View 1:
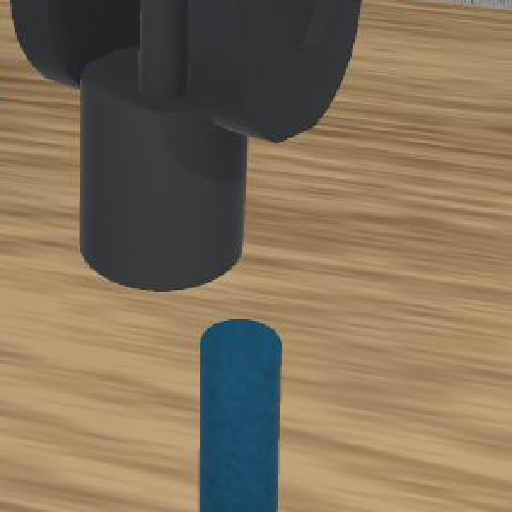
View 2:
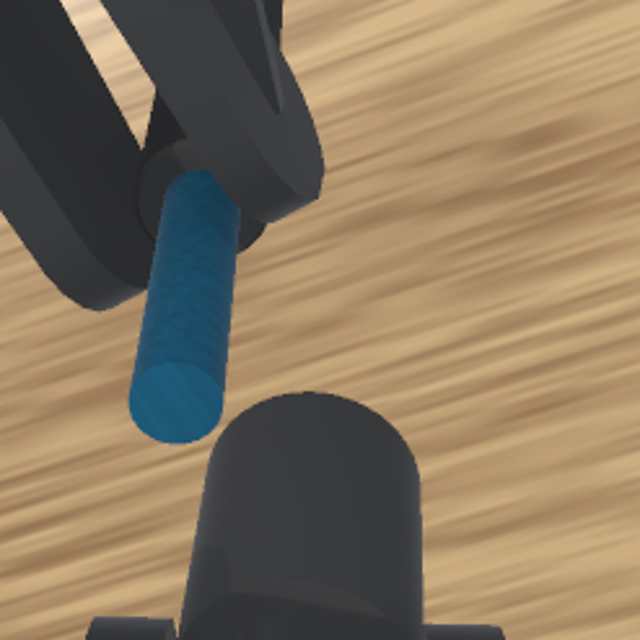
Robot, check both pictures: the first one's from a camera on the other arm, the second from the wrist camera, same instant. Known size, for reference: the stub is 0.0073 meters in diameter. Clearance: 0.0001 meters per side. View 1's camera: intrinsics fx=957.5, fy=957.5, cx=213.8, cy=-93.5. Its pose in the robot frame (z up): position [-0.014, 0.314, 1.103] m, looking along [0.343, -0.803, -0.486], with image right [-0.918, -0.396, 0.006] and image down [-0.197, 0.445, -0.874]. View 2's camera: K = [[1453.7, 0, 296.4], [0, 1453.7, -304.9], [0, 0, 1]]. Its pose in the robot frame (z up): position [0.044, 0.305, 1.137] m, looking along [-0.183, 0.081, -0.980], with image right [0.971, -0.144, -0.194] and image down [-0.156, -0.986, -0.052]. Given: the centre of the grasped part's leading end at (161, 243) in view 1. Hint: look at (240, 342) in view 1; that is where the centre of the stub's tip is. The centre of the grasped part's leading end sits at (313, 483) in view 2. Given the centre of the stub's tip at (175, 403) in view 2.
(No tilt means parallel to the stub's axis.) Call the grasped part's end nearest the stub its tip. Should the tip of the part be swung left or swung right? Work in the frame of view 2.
It should be swung left.

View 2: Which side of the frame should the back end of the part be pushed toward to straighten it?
Right

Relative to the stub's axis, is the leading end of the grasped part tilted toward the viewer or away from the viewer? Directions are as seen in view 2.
Away

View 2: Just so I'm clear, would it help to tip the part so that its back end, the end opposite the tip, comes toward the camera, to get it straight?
No

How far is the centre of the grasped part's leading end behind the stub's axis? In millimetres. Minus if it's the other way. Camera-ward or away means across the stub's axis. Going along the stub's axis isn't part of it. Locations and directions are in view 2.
1.6

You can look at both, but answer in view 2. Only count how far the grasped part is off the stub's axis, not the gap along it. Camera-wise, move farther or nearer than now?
Nearer
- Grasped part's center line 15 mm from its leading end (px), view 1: (165, 98)
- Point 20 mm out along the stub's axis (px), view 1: (244, 130)
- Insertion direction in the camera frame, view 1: [-0.01, 0.99, 0.17]
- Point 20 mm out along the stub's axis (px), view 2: (145, 630)
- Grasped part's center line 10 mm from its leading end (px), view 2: (304, 594)
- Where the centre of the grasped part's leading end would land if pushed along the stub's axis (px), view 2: (313, 431)
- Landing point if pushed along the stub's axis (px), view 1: (161, 293)
